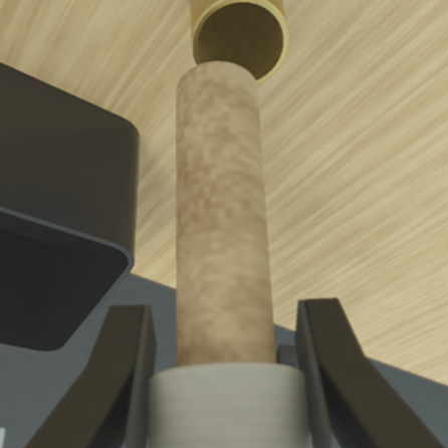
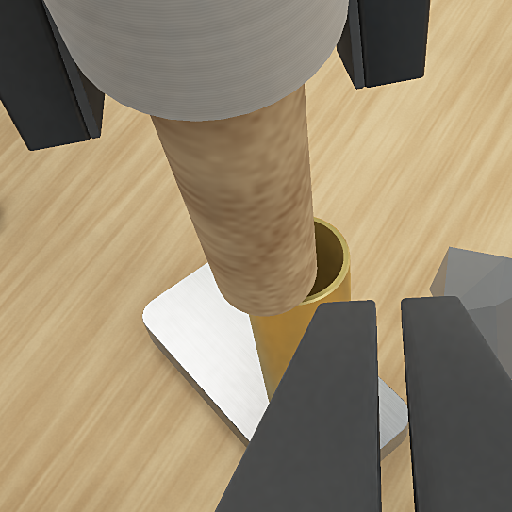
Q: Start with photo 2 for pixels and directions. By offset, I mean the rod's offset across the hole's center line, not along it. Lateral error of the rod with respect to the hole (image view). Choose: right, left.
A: Left

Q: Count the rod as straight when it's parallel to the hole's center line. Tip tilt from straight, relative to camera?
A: 12° away from the camera.

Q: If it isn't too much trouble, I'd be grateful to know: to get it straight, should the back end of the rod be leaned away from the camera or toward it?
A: Away

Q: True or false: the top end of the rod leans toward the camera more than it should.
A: True

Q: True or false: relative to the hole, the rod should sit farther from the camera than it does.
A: True

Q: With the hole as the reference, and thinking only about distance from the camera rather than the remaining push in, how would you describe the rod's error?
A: Closer to the camera than the target
